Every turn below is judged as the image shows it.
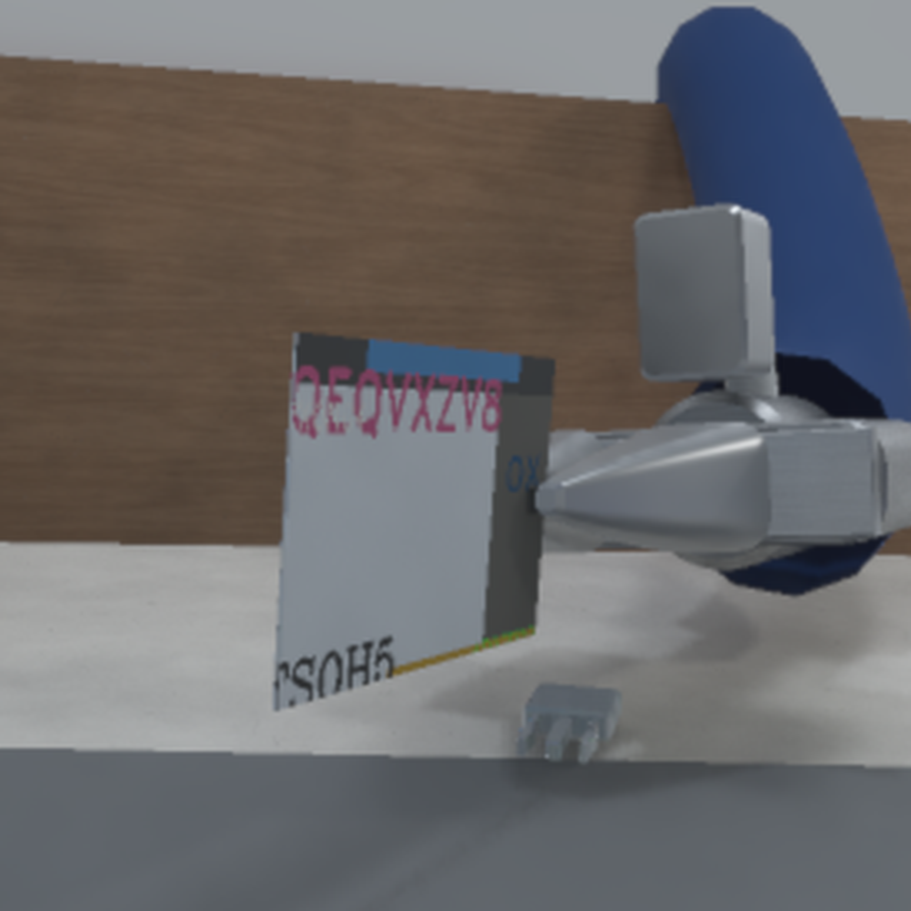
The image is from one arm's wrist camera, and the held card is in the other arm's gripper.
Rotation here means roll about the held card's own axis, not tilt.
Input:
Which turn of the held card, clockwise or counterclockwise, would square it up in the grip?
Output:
counterclockwise

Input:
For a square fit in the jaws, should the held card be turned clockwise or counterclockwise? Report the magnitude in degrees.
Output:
8° counterclockwise
